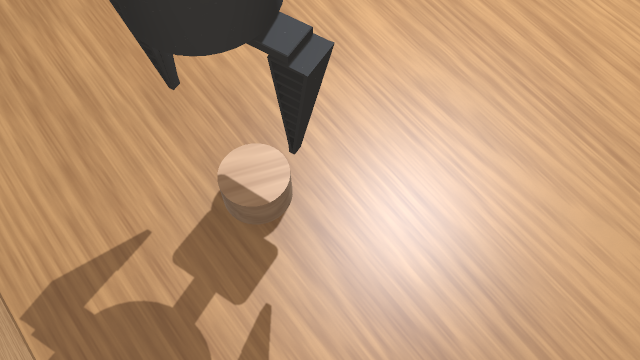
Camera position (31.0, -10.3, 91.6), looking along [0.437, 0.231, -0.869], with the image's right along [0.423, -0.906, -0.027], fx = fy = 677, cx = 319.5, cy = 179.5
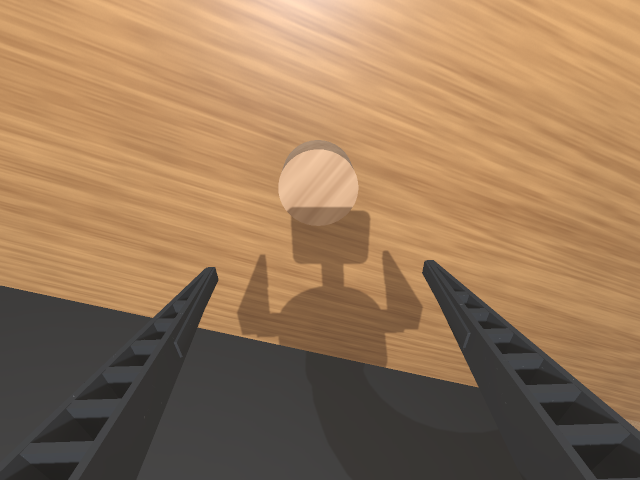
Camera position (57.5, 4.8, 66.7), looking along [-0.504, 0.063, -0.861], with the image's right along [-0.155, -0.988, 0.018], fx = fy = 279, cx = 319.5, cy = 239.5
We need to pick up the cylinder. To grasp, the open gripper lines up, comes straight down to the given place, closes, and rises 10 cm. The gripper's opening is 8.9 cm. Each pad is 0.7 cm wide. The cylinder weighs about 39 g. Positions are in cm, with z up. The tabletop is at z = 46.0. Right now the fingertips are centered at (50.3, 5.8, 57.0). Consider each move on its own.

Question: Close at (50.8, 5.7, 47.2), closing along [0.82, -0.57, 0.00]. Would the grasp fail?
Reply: No.

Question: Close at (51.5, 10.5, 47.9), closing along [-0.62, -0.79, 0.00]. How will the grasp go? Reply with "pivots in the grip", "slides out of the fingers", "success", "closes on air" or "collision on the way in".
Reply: collision on the way in

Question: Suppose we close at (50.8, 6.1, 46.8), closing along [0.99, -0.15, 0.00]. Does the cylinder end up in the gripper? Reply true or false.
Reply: true

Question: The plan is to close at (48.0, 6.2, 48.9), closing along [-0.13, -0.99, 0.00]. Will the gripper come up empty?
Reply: Yes

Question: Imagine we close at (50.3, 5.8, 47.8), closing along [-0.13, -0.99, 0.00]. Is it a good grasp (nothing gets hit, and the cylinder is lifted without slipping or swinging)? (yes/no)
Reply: yes

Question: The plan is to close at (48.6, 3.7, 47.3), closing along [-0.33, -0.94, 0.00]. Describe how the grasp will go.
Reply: A finger hits the cylinder on the way in.
